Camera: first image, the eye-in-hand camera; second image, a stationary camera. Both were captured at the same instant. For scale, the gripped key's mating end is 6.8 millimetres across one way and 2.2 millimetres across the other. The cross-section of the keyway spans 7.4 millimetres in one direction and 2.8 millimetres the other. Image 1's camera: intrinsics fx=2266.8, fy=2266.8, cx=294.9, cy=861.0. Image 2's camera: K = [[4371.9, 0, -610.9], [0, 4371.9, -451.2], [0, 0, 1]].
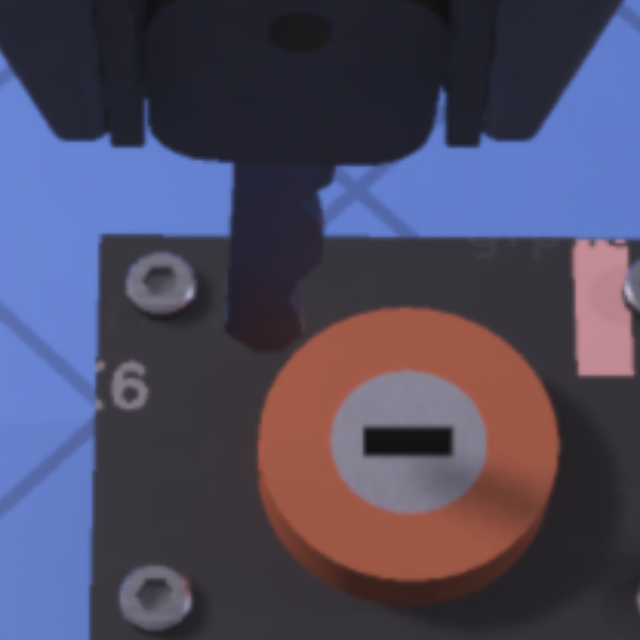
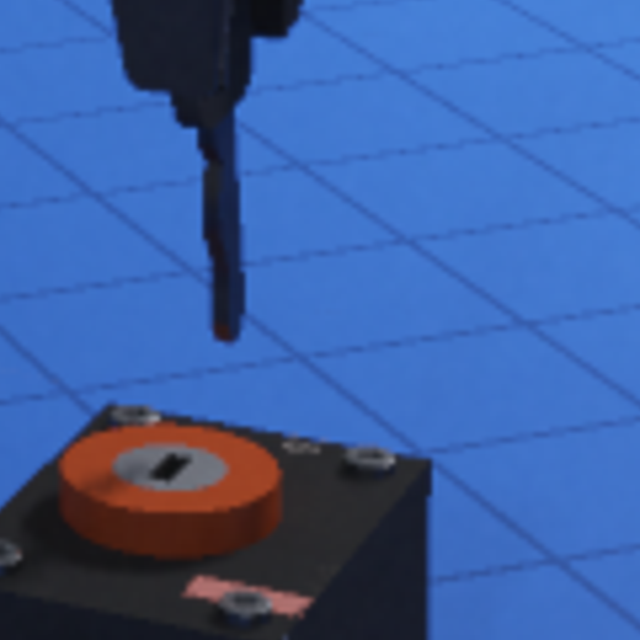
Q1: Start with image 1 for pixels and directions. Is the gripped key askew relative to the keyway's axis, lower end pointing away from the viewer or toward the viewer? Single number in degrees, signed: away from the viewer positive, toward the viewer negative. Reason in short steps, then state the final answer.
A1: If it were straight, the gripped key would be seen about 29° from end-on
It's seen about 27° from end-on
Its tail end leans 29 - 27 = 2° toward the viewer, so its lower end points away from the viewer
Final answer: +2
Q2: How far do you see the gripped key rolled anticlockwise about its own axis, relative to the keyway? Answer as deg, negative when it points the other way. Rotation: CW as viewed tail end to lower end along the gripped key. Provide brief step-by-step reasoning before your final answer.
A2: Across its lower end, its midline runs from (254, 338) to (281, 339)
Matched to the keyway, that would run from (254, 338) to (281, 339)
So it's rolled about 0°
Final answer: 0
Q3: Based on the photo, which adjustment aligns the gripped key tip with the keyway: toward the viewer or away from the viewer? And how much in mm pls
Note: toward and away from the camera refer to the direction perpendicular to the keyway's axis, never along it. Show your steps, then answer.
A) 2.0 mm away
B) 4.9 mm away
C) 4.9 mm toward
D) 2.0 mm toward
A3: Image 1: lower end at (267, 338), keyway at (408, 441)
Image 2: lower end at (228, 339), keyway at (169, 467)
Let g be the gap along the axis, d the offset away from image 1's camera, and s the offset to the right in image 1
s ≈ -11.7 mm
In image 1 it looks 6.3 mm out along the axis: 0.45 g + 0.89 d + 0.06 s = 6.3
In image 2 it looks 14.7 mm out along the axis: 0.92 g - 0.17 d - 0.37 s = 14.7
Solving: g = 11.6 mm, d = 2.0 mm
Final answer: D
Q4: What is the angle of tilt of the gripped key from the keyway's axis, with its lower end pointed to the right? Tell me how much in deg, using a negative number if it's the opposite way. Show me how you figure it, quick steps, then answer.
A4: Lower end at (267, 338)
30 mm back along its center line: (288, 123)
If it were straight, that would be at (268, 107)
The difference has a component of 21.2 px to the right
At about 15.51 px/mm, that's 21.2 / 15.51 = 1.4 mm
Its tail end leans asin(1.4 / 30) = 3° that way, so its lower end points to the left
Final answer: -3
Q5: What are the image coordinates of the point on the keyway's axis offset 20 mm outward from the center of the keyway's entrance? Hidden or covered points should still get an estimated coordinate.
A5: (425, 318)
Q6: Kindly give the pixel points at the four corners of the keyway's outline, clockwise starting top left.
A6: (363, 425), (453, 426), (454, 457), (363, 457)
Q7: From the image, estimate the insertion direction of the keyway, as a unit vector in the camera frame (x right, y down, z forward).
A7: [-0.01, 0.28, 0.96]
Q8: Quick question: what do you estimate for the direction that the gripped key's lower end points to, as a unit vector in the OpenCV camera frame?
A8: [-0.06, 0.24, 0.97]
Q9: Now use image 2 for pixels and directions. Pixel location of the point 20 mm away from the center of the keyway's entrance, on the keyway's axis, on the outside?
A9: (169, 302)
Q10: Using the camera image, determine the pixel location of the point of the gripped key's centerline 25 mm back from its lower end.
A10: (216, 135)
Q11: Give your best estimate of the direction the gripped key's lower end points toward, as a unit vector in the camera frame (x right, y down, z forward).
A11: [0.10, 0.97, 0.22]
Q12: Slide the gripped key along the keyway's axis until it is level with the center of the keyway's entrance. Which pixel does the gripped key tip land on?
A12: (228, 434)
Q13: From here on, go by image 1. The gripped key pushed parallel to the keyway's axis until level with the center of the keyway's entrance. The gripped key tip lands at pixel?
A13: (267, 410)
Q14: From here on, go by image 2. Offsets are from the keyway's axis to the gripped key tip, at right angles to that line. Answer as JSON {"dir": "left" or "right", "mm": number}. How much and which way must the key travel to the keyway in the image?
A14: {"dir": "left", "mm": 6.6}
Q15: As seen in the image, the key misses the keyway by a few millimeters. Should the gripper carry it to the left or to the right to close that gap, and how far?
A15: To the left, 6.6 mm
